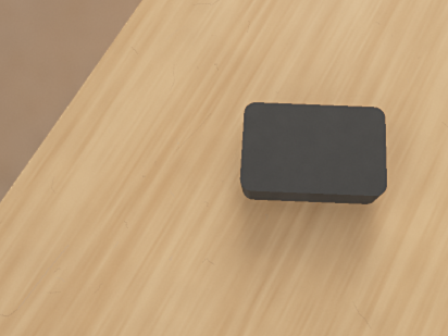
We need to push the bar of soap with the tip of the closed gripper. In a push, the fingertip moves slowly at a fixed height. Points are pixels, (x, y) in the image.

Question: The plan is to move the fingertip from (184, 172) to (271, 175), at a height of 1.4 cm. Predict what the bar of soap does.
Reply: It slides, and turns counterclockwise by about 10° (seen from above).

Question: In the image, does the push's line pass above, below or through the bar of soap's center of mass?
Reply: Below it

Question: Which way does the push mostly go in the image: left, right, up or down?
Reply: right
